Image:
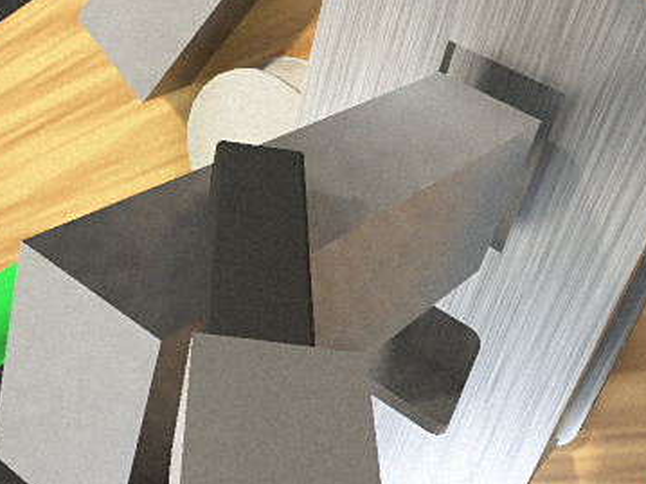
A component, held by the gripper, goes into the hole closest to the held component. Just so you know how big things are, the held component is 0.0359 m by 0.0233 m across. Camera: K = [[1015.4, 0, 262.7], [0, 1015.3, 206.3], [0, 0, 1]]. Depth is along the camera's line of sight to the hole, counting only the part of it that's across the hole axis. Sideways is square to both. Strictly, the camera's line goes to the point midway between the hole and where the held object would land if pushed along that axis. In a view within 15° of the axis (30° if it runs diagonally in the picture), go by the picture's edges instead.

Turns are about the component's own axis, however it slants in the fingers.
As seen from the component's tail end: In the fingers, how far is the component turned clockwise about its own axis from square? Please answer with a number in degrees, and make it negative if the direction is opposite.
0
